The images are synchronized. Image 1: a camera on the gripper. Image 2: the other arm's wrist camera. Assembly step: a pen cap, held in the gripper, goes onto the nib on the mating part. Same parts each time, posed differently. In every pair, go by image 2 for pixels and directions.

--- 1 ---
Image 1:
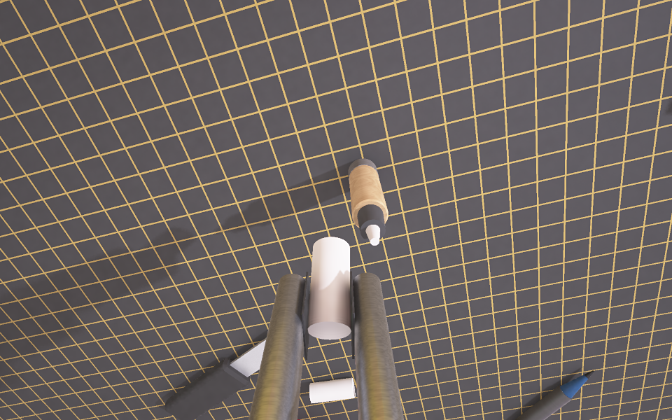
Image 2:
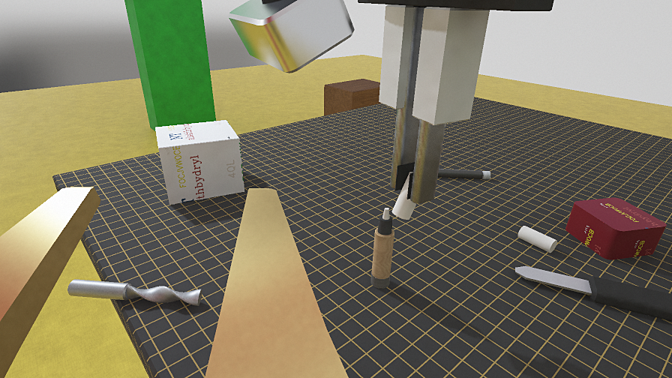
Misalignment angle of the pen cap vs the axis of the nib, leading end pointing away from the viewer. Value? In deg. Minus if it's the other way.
-13
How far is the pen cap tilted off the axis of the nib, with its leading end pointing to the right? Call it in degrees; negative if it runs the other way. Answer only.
-18
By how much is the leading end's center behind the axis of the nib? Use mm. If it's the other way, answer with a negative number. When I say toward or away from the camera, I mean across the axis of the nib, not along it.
-11.7
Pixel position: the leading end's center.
(400, 215)

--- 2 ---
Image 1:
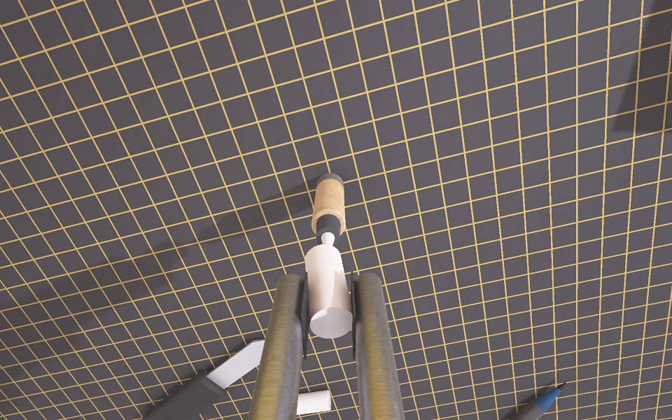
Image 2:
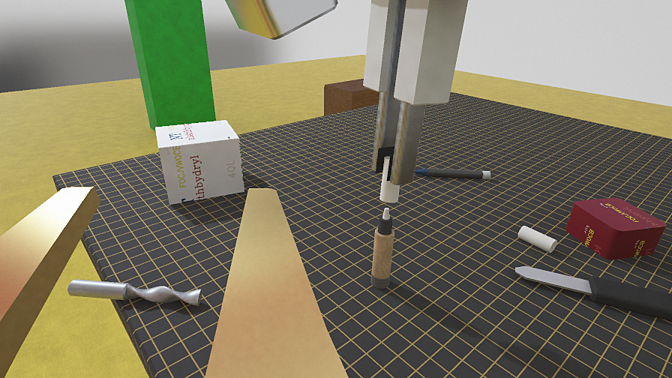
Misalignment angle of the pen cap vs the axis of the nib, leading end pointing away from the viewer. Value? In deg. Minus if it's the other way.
-10
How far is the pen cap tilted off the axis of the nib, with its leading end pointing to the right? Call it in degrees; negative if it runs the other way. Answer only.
-2
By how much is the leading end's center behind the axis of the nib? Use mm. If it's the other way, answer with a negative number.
-1.2
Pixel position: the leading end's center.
(388, 199)

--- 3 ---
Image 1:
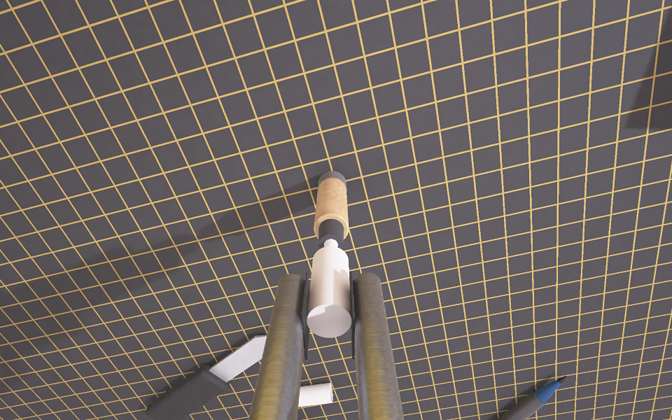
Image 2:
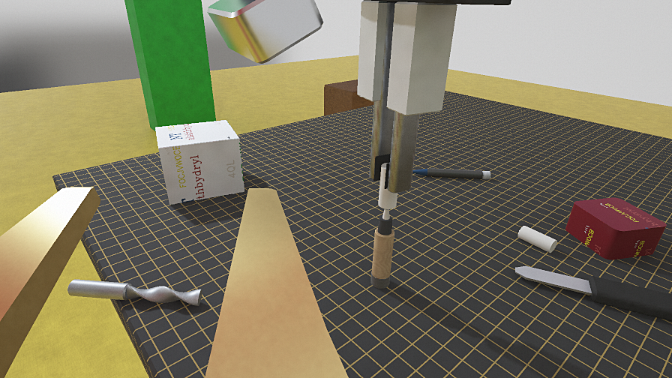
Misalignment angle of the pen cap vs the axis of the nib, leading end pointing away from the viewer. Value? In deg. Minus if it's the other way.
0
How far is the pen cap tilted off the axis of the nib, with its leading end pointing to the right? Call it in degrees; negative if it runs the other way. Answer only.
0
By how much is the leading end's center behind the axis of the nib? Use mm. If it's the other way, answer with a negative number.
0.0
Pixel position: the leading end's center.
(387, 205)

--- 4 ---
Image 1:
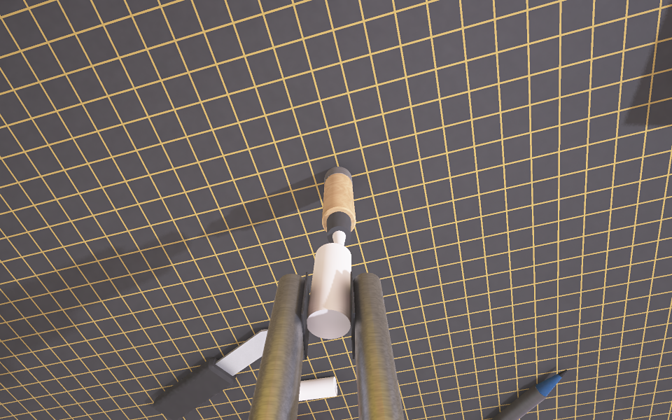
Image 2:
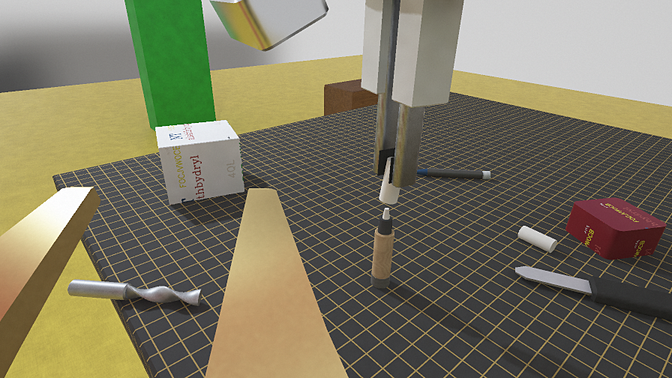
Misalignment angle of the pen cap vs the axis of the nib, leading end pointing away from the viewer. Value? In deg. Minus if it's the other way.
-2
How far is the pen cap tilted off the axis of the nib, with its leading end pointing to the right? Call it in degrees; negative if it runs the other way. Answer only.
-7
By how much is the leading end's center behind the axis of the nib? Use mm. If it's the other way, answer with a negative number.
-2.5
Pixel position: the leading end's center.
(387, 200)
